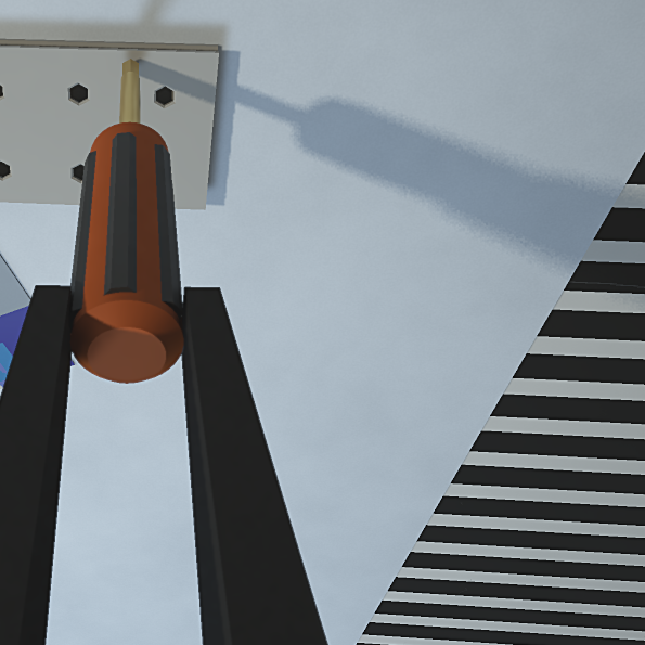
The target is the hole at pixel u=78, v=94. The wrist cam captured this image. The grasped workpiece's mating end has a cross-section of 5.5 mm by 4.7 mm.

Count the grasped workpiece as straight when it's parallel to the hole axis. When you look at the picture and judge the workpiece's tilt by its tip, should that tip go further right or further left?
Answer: The tip should go further right.
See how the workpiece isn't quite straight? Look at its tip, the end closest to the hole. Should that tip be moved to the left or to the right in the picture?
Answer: Right
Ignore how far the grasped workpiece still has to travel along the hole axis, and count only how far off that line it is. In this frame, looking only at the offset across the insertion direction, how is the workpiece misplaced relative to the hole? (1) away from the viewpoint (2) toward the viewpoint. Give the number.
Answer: 2
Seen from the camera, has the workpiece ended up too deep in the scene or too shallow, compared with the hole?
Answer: Too shallow
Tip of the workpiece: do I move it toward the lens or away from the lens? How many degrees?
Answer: Away from the lens, 2°
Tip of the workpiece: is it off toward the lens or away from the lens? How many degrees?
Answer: Toward the lens, 2°
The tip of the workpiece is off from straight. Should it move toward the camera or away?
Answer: away
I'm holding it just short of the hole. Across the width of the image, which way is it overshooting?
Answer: To the right.
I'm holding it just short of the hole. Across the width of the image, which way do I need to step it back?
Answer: To the left.
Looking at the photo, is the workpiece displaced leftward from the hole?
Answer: No
